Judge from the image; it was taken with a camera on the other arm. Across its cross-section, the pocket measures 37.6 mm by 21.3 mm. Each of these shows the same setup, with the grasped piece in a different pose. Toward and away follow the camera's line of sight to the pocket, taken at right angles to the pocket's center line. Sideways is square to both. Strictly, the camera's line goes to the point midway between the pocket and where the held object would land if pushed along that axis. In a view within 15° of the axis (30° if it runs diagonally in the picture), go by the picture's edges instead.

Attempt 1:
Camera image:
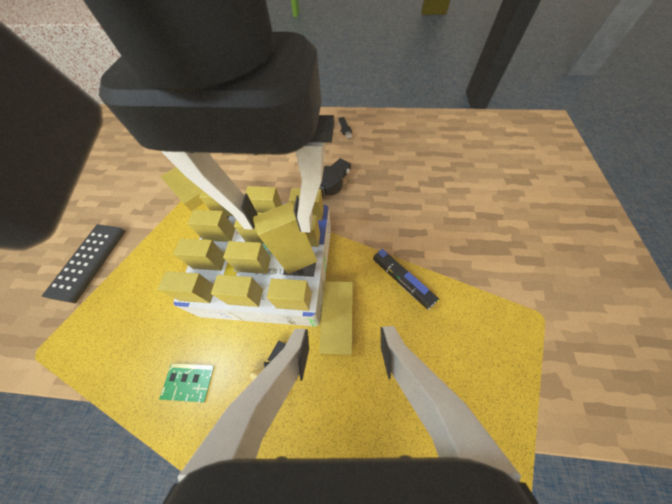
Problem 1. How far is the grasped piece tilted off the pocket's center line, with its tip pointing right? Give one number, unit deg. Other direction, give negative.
+5
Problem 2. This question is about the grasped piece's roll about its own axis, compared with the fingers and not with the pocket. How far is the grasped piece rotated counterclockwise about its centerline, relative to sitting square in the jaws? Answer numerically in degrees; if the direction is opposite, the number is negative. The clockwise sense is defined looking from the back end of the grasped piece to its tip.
+28
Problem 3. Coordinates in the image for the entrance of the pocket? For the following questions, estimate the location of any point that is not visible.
(299, 267)
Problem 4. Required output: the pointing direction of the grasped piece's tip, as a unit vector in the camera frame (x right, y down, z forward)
[0.12, 0.46, 0.88]

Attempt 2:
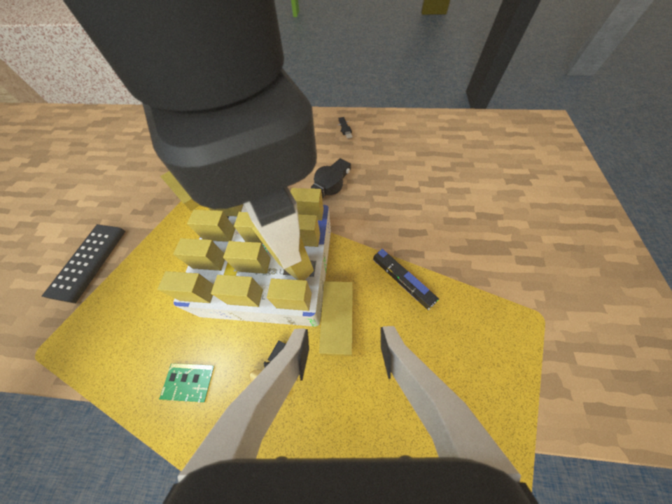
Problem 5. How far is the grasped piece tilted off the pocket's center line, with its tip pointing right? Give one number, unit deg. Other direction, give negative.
+2
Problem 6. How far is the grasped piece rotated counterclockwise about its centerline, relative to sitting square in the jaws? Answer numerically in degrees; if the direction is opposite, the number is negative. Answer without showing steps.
+22
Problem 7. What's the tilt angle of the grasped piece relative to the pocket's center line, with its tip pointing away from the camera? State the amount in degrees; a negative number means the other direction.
+4
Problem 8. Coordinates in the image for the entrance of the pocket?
(299, 267)
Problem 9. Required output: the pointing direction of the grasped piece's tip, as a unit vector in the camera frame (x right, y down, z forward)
[0.04, 0.40, 0.92]
